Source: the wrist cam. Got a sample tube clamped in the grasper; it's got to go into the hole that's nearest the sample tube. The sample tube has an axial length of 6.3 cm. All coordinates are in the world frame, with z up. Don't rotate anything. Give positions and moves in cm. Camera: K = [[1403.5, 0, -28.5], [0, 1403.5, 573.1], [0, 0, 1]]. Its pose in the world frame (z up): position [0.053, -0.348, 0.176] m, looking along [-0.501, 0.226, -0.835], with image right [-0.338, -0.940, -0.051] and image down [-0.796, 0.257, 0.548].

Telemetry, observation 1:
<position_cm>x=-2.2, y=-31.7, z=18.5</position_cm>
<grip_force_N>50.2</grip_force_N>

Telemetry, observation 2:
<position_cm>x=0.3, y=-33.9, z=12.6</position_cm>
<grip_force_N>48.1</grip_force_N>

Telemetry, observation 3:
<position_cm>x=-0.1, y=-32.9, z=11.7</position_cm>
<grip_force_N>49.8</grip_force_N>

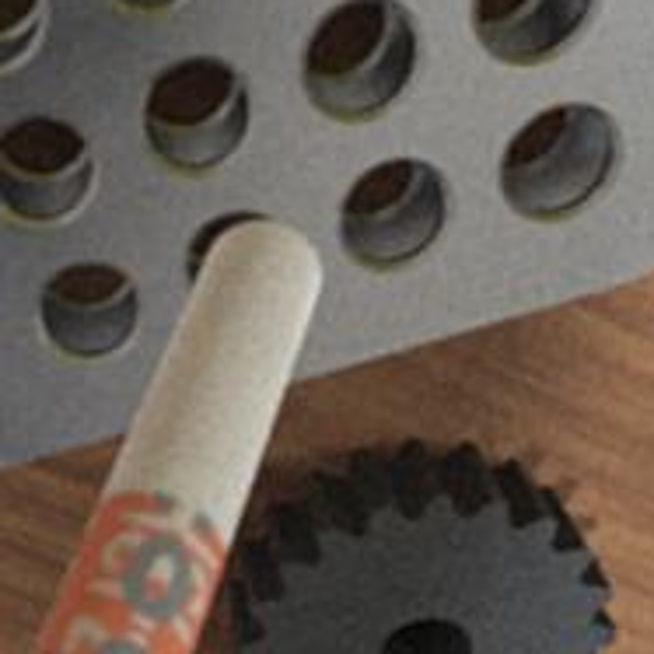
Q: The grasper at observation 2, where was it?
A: x=0.3, y=-33.9, z=12.6
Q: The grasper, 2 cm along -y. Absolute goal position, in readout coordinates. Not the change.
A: x=-0.1, y=-34.9, z=11.7
